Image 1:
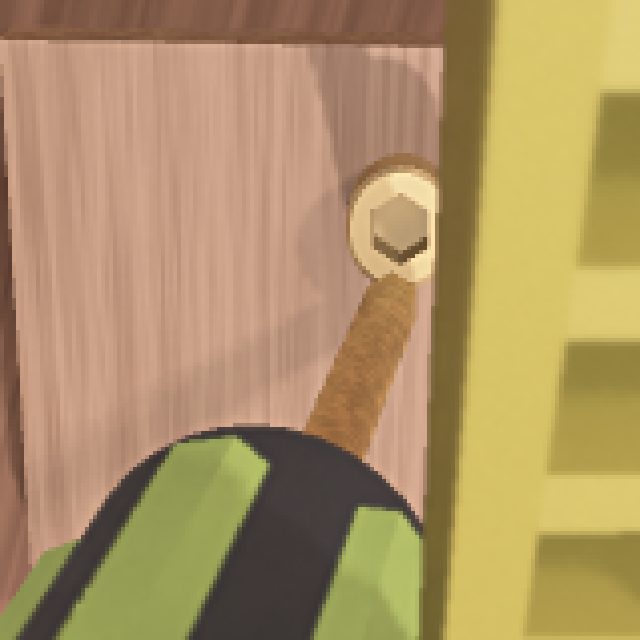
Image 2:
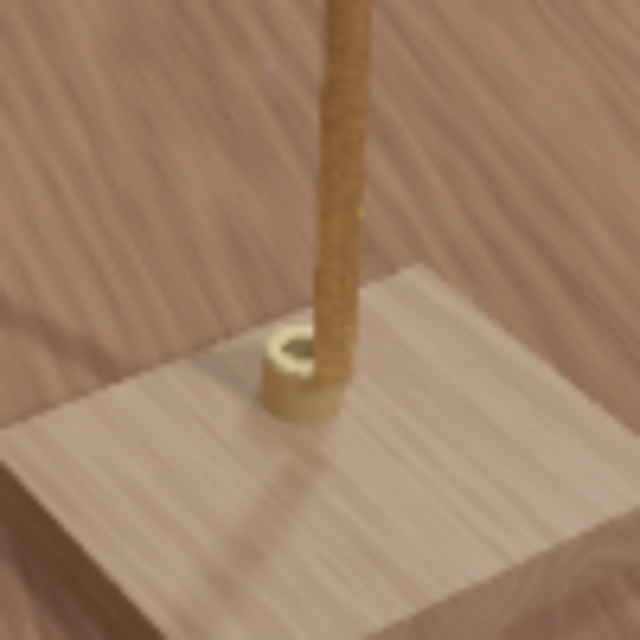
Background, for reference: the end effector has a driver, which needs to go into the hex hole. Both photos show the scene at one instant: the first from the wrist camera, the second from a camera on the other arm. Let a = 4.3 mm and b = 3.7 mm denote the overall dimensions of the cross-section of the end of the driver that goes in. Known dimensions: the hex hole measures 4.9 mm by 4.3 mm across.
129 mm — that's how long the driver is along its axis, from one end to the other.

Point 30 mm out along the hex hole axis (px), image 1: (393, 315)
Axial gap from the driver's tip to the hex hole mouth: 0 mm

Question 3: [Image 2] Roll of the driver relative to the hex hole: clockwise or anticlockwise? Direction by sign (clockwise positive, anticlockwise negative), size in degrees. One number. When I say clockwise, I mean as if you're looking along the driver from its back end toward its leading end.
-1

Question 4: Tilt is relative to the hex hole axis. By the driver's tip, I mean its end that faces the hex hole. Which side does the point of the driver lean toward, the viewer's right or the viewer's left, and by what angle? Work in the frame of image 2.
The viewer's right, 3°

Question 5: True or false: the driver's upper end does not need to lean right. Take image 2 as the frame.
false
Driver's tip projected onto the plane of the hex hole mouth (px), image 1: (392, 300)
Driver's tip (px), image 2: (333, 376)
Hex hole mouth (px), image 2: (306, 349)
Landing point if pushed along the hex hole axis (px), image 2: (333, 378)
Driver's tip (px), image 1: (392, 301)

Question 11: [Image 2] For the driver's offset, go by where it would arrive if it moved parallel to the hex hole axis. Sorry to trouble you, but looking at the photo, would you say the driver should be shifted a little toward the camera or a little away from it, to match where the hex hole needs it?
away

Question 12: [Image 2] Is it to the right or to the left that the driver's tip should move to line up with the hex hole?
Left
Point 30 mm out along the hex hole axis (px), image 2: (331, 91)
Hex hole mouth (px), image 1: (400, 229)

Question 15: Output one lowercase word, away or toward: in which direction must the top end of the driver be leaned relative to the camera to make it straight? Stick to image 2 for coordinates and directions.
away

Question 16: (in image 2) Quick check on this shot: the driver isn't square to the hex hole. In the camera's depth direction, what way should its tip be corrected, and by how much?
Toward the camera, 2°
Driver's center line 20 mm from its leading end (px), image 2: (340, 210)
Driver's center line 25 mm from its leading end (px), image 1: (361, 377)
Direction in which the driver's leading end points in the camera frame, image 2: [0.02, 0.86, 0.51]

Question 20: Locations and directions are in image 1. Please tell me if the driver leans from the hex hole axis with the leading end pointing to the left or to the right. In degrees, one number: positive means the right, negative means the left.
4

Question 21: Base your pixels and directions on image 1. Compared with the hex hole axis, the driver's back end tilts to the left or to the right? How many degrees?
Left, 4 degrees
